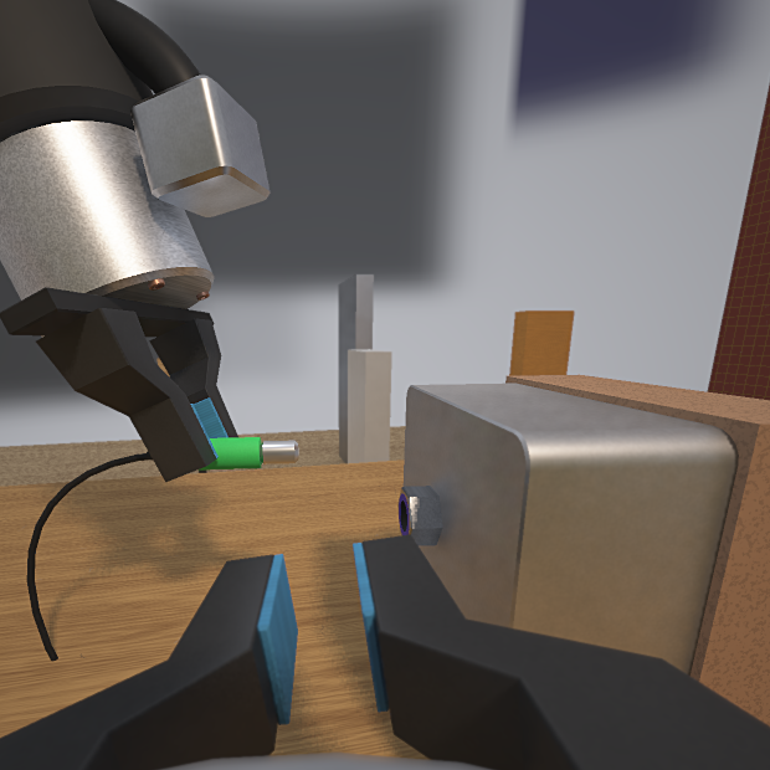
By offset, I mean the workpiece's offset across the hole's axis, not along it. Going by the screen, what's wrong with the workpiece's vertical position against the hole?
It's high
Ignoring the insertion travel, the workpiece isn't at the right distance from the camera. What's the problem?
It's too far from the camera.
